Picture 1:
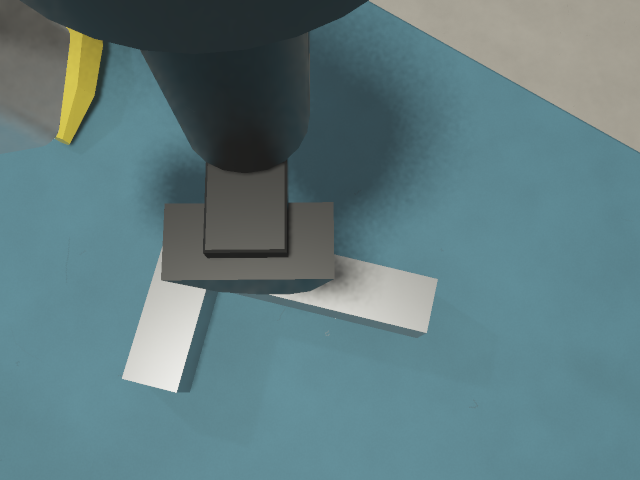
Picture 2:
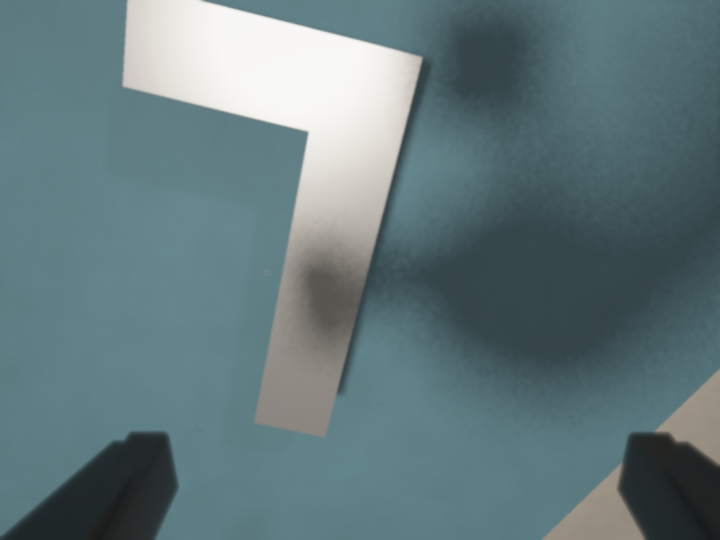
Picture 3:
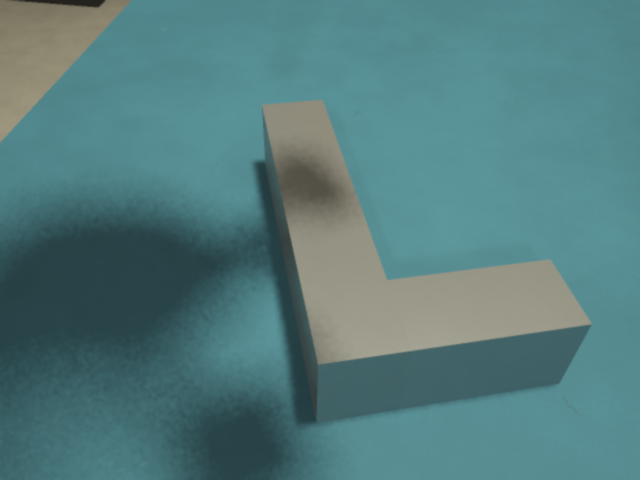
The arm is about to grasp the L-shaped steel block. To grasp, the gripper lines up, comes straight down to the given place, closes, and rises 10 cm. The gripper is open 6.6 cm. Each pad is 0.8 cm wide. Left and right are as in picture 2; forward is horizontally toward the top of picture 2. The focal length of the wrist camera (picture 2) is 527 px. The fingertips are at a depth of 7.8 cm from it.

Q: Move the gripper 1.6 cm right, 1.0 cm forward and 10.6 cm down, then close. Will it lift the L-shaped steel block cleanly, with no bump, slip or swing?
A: No.
